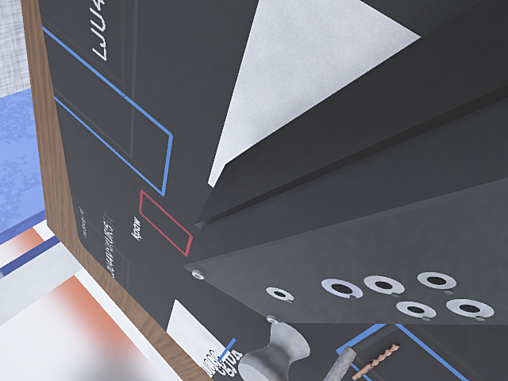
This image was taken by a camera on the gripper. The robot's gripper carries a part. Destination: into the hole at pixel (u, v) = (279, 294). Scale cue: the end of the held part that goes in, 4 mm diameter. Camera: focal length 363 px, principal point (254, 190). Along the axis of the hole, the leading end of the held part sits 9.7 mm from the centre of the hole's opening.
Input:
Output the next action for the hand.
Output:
Tilt the part's rear end 20.0° to the right, pivoting on its tip. Move the part 27 mm to the left. Then guide it straight in.
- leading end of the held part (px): (351, 349)
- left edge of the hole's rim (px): (273, 292)
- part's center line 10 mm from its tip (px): (334, 375)
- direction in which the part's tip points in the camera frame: [0.64, -0.64, 0.42]
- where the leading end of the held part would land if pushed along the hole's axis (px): (357, 319)
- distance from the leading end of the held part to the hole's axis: 27 mm
